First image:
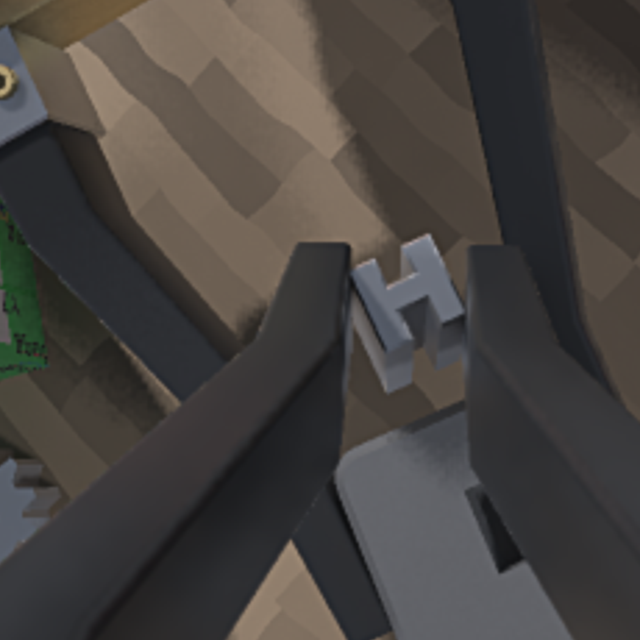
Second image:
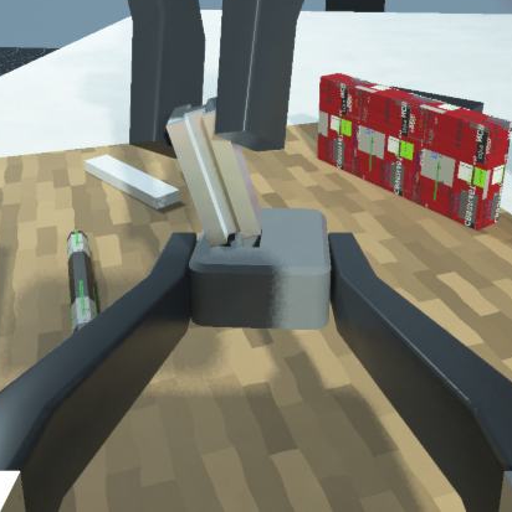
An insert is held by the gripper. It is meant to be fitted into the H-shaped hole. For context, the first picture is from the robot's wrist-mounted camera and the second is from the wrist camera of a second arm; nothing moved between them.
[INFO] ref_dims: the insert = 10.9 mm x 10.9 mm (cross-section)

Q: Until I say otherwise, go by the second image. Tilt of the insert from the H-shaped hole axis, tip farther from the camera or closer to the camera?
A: Farther

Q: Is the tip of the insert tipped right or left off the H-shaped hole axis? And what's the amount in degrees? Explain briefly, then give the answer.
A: Tip at [236, 229]
20 mm back along its center line: [207, 144]
If it were straight, that would be at [235, 138]
The difference has a component of 27.6 px left
At about 5.0 px/mm, that's 27.6 / 5.0 = 5.5 mm
Its back end leans asin(5.5 / 20) = 16° that way, so its tip points right
=> 16° right

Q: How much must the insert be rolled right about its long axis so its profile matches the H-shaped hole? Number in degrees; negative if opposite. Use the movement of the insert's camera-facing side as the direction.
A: -3

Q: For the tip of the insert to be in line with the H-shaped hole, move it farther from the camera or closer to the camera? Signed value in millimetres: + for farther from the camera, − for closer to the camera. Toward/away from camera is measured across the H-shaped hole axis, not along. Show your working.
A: Tip at [236, 229], H-shaped hole at [237, 236]
Gap along the axis ≈ 13.5 mm
Pushed straight in, it lands at [237, 287]
Its miss has a component of 49.9 px closer to the camera
Scale that way ≈ 1.81 px/mm
Offset = 49.9 / 1.81 = 27.6 mm
=> 27.6

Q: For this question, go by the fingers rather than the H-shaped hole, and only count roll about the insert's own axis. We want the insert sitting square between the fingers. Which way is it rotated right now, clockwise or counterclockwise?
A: Right now it's rotated counterclockwise, by 26°.

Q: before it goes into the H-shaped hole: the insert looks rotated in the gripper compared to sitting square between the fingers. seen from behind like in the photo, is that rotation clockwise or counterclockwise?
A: counterclockwise

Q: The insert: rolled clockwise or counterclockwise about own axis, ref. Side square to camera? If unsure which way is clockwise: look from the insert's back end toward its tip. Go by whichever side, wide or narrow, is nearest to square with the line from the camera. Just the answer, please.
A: Clockwise
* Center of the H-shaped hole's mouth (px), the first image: [521, 515]
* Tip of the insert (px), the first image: [406, 341]
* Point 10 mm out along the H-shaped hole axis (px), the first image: [511, 523]
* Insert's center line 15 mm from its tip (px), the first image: [406, 316]
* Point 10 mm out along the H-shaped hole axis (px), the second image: [236, 200]
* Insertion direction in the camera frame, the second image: [0.00, 0.95, 0.31]
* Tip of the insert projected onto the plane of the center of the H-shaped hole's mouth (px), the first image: [425, 342]

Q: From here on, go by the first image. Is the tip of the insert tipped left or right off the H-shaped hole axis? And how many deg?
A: 12° left

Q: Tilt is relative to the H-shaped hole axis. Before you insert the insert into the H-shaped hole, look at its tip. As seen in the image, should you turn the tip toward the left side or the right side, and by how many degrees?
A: The right side, 12 degrees
